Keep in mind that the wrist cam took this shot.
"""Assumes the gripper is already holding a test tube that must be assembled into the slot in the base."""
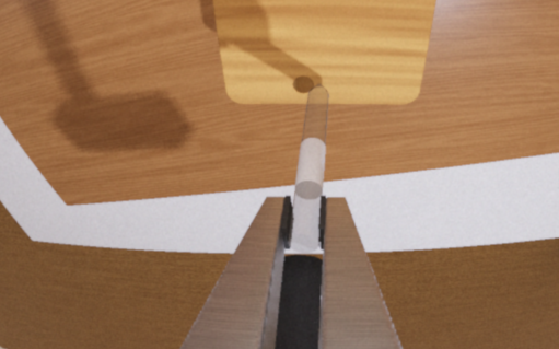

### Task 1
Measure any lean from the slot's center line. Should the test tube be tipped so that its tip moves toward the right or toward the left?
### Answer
Its tip should move toward the left.
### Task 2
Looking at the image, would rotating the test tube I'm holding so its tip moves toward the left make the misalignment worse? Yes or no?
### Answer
No
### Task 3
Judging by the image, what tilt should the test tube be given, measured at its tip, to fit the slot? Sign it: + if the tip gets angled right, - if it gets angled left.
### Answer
-3°
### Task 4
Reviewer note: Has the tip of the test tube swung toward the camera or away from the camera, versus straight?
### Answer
The tip has swung 4° away from the camera.
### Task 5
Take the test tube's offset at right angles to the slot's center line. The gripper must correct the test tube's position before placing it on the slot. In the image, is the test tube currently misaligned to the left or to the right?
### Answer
To the right
